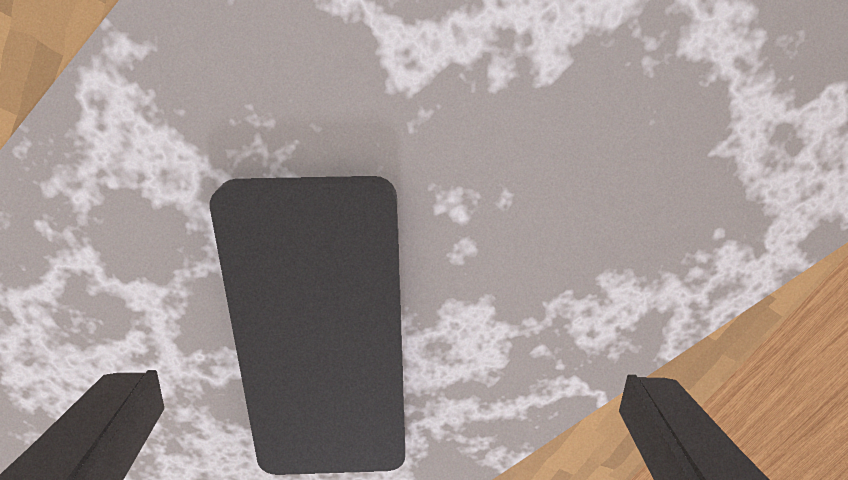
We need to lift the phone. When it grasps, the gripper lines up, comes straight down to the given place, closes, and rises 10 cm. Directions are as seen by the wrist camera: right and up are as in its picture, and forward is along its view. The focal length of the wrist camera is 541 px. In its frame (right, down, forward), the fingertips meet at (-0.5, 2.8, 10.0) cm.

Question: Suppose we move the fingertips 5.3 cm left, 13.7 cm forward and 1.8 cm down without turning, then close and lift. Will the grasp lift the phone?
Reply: No
